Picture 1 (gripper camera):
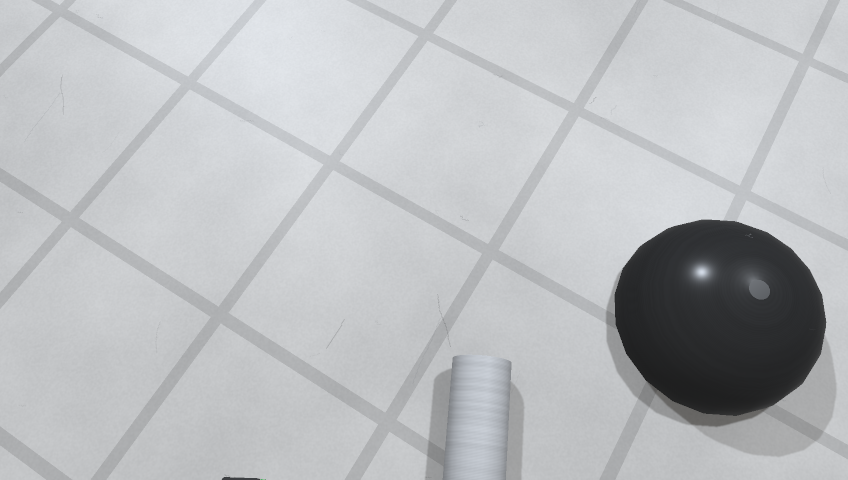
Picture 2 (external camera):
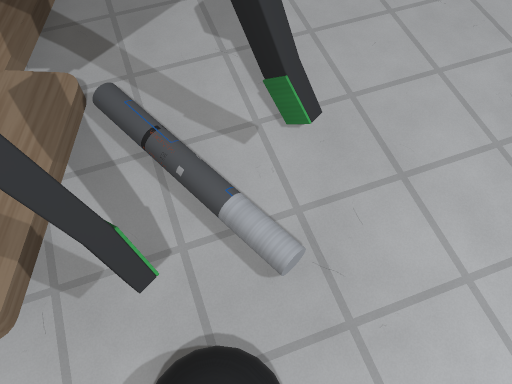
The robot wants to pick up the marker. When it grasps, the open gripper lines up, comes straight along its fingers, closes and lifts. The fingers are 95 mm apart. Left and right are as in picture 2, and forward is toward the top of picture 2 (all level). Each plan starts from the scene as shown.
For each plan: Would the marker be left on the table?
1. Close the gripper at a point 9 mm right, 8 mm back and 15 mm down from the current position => No
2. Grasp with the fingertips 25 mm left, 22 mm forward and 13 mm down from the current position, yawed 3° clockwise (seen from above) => No
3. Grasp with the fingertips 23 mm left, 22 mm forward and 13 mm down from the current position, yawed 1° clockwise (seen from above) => No
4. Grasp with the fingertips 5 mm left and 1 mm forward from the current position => Yes
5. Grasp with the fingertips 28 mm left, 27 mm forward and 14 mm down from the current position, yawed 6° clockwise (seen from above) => No
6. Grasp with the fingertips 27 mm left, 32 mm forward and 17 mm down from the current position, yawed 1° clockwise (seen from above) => No
